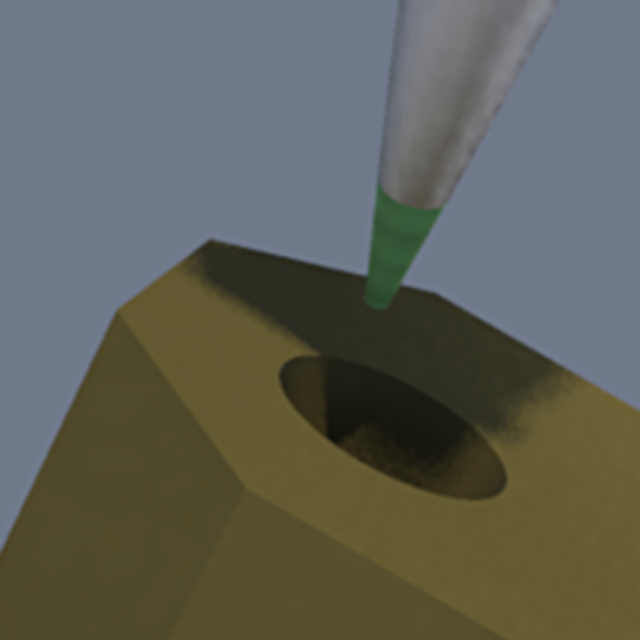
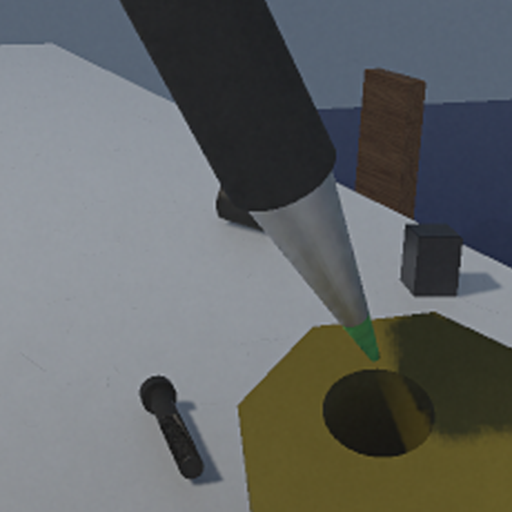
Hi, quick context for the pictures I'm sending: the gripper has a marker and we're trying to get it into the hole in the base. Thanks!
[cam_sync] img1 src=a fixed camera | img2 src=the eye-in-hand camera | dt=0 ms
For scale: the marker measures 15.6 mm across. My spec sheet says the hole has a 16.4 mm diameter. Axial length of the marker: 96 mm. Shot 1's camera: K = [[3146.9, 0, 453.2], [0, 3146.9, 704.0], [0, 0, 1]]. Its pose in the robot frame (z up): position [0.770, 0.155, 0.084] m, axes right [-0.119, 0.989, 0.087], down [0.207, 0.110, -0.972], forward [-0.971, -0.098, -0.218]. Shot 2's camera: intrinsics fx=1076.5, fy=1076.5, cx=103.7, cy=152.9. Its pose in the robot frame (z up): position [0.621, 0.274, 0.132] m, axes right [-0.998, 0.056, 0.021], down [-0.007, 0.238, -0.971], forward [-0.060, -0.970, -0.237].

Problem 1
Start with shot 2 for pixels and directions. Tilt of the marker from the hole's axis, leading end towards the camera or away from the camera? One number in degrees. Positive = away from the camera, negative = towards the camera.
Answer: -2

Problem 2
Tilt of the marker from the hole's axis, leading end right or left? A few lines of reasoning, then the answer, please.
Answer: Leading end at [375, 357]
50 mm back along its center line: [242, 97]
If it were straight, that would be at [375, 84]
The difference has a component of 134.9 px left
At about 8.18 px/mm, that's 134.9 / 8.18 = 16.5 mm
Its back end leans asin(16.5 / 50) = 19° that way, so its leading end points right
Final answer: right

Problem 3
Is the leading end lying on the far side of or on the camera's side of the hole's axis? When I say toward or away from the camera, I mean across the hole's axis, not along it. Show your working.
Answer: Shot 2: leading end at [375, 357], hole at [378, 411]
Shot 1: leading end at [376, 301], hole at [394, 426]
Let g be the gap along the axis, d the offset away from shot 2's camera, and s the offset to the right in shot 2
s ≈ -0.5 mm
In shot 2 it looks 7.8 mm out along the axis: 0.61 g + 0.79 d = 7.8
In shot 1 it looks 6.5 mm out along the axis: 0.93 g + 0.11 d + 0.34 s = 6.5
Solving: g = 6.6 mm, d = 4.8 mm
Final answer: far side
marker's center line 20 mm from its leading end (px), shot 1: [460, 41]
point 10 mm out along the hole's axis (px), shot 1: [464, 295]
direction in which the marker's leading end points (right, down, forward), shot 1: [-0.27, 0.68, 0.68]
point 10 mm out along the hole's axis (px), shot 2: [378, 367]
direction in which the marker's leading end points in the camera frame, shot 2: [0.46, 0.75, 0.47]
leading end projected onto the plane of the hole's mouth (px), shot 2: [375, 385]
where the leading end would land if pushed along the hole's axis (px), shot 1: [332, 386]
